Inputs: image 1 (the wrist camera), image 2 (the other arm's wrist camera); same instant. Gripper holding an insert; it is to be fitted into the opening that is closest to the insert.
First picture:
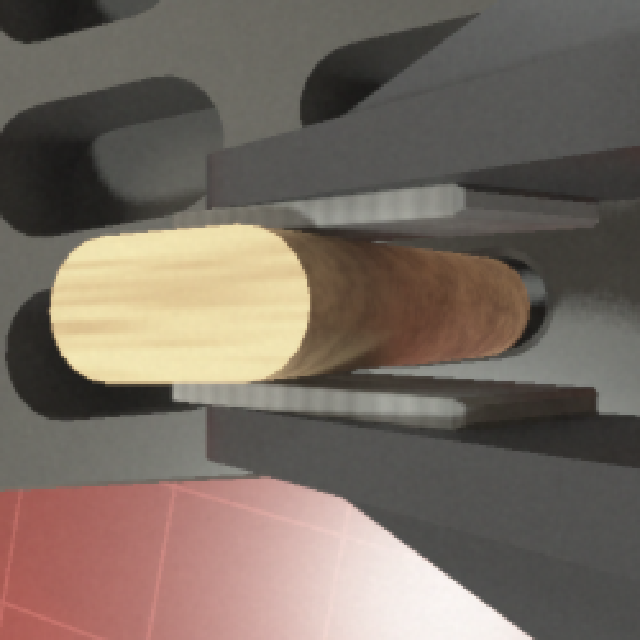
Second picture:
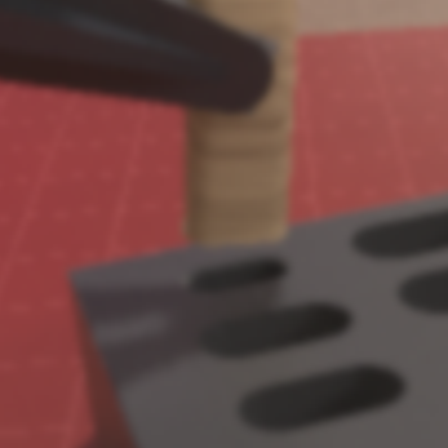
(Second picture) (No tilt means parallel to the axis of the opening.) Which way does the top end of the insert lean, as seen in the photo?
Right
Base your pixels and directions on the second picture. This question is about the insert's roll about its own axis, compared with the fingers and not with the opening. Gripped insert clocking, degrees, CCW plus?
+2°
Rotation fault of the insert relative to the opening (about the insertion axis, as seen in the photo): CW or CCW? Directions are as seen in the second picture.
CW
